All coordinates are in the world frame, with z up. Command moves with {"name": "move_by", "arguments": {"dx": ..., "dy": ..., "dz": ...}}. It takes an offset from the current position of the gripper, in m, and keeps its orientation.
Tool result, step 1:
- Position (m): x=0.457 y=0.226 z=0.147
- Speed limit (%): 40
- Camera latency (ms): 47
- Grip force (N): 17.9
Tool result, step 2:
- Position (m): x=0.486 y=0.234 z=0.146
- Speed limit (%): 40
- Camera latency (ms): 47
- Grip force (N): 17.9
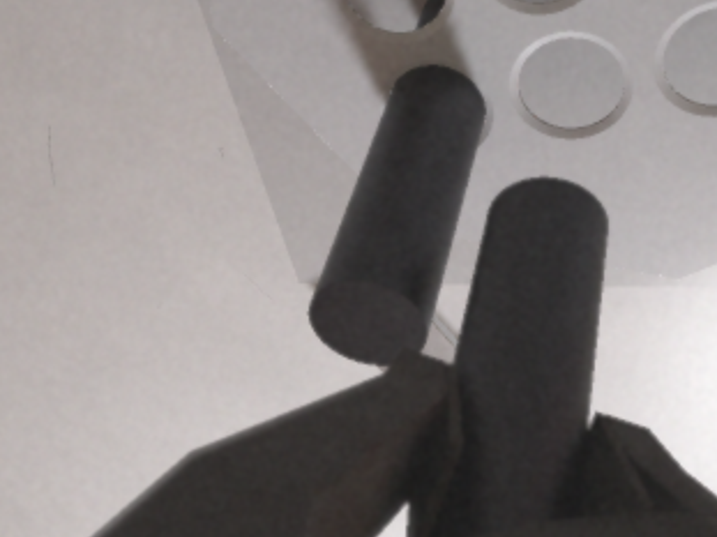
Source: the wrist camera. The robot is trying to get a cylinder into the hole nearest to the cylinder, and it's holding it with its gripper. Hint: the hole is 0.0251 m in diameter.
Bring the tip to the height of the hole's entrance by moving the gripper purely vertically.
{"name": "move_by", "arguments": {"dx": 0.000, "dy": 0.000, "dz": -0.050}}

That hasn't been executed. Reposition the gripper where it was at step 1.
{"name": "move_by", "arguments": {"dx": -0.029, "dy": -0.008, "dz": 0.001}}
